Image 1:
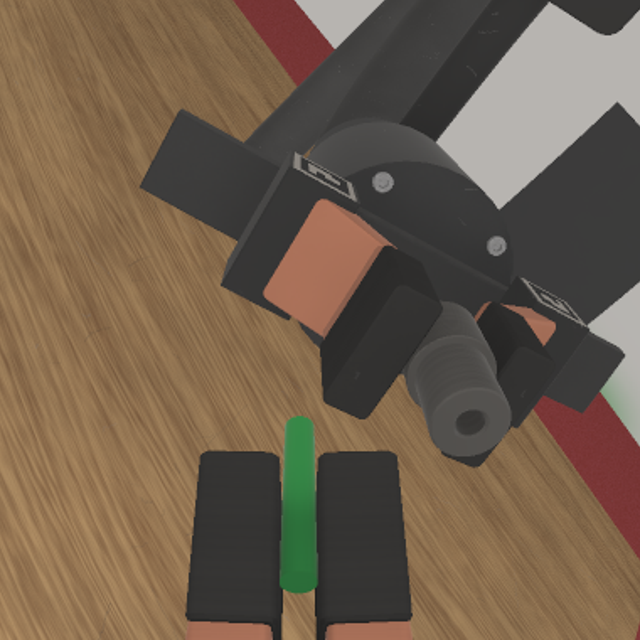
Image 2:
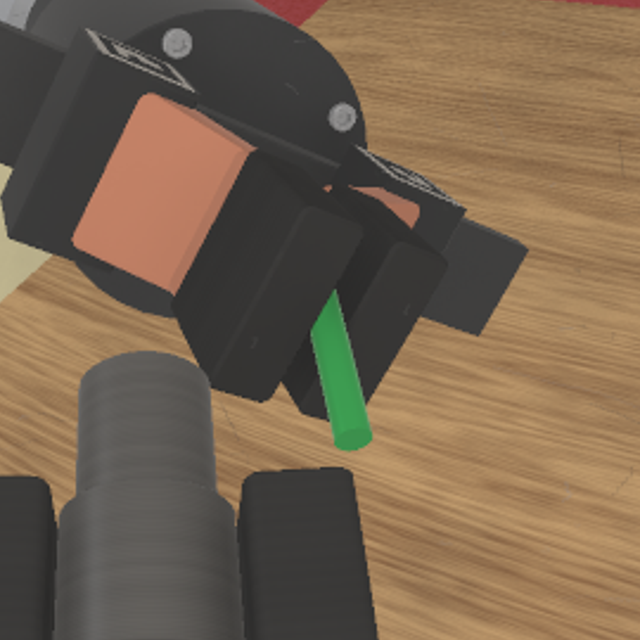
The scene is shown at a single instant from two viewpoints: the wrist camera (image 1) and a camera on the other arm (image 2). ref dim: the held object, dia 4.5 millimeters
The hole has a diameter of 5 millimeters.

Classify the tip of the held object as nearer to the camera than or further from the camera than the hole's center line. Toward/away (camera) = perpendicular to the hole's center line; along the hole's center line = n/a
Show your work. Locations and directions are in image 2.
Image 2: tip at (353, 439), hole at (144, 387)
Image 1: tip at (299, 427), hole at (471, 424)
Let g be the gap along the axis, d the offset away from image 2's camera, and s the offset to the right in image 2
s ≈ 22.0 mm
In image 2 it looks -7.1 mm out along the axis: 0.82 g - 0.57 d + 0.08 s = -7.1
In image 1 it looks -24.6 mm across the axis (right is positive): -0.87 d - 0.5 s = -24.6
Solving: g = 0.1 mm, d = 15.6 mm
So: further
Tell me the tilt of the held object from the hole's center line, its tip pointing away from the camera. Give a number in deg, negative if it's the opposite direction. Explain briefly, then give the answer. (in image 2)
Tip at (353, 439)
20 mm back along its center line: (324, 314)
If it were straight, that would be at (329, 308)
The difference has a component of 5.4 px further from the camera
At about 4.86 px/mm, that's 5.4 / 4.86 = 1.1 mm
Its tail end leans asin(1.1 / 20) = 3° that way, so its tip points nearer to the camera
So: -3
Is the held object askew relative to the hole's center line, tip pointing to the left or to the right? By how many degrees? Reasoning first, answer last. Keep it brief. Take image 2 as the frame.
Tip at (353, 439)
20 mm back along its center line: (324, 314)
If it were straight, that would be at (329, 308)
The difference has a component of 5.6 px to the left
At about 7.75 px/mm, that's 5.6 / 7.75 = 0.7 mm
Its tail end leans asin(0.7 / 20) = 2° that way, so its tip points to the right
So: 2° right
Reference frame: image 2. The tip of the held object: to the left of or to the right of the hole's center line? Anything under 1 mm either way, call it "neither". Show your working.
Tip at (353, 439), hole at (144, 387)
Gap along the axis ≈ 0.3 mm
Pushed straight in, it lands at (354, 442)
Its miss has a component of 202.9 px to the right
Scale that way ≈ 9.23 px/mm
Offset = 202.9 / 9.23 = 22.0 mm
So: right
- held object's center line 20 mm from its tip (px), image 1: (298, 518)
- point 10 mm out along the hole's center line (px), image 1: (485, 461)
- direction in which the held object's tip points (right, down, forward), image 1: [0.00, -0.27, 0.96]
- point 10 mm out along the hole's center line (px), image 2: (142, 313)
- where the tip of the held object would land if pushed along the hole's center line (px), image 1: (299, 426)
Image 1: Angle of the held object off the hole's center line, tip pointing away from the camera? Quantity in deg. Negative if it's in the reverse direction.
-4
